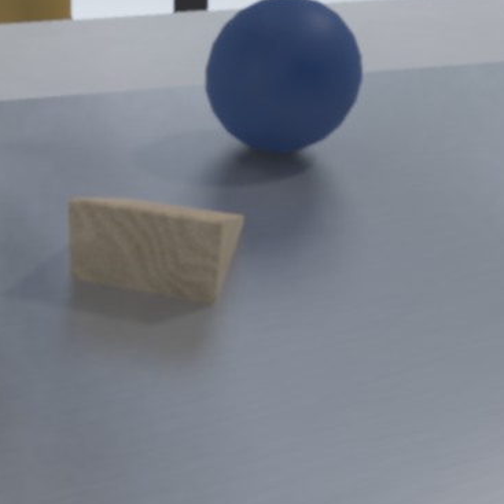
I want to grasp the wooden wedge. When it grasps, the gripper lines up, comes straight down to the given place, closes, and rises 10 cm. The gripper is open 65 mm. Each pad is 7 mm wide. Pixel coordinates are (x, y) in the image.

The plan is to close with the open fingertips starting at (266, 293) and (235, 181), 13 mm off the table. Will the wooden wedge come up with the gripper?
No
